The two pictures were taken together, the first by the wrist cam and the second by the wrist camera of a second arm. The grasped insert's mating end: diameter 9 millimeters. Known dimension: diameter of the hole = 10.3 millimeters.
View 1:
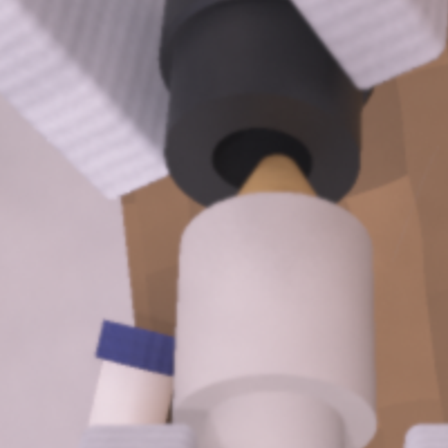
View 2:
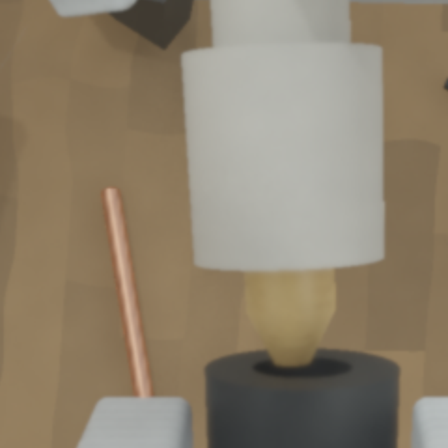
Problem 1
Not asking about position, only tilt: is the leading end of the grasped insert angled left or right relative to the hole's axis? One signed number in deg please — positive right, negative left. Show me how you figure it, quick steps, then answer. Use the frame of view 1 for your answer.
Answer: Leading end at (277, 167)
30 mm back along its center line: (274, 430)
If it were straight, that would be at (262, 429)
The difference has a component of 12.5 px right
At about 10.83 px/mm, that's 12.5 / 10.83 = 1.2 mm
Its back end leans asin(1.2 / 30) = 2° that way, so its leading end points left
=> -2
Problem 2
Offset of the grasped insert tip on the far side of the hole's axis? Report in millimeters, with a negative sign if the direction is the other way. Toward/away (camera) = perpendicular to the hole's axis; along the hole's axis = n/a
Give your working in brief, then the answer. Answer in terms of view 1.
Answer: View 1: leading end at (277, 167), hole at (262, 162)
View 2: leading end at (292, 362), hole at (302, 367)
Let g be the gap along the axis, d the offset away from view 1's camera, and s the offset to the right in view 1
s ≈ 1.6 mm
In view 1 it looks 0.4 mm out along the axis: 0.78 g + 0.63 d = 0.4
In view 2 it looks 0.5 mm out along the axis: 0.98 g + 0.17 d + 0.13 s = 0.5
Solving: g = 0.2 mm, d = 0.3 mm
=> 0.3
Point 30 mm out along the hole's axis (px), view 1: (244, 424)
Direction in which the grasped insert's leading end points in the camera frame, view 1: [0.00, -0.92, 0.40]
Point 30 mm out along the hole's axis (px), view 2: (302, 48)
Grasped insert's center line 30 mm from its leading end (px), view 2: (281, 46)
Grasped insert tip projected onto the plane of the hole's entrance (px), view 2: (292, 364)
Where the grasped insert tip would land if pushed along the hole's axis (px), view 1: (277, 165)
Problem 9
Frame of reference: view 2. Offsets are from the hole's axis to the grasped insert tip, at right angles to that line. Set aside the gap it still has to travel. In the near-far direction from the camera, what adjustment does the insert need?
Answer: Move it nearer the camera.
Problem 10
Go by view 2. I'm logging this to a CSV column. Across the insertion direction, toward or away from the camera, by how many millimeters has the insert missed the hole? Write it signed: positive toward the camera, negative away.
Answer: -1.3
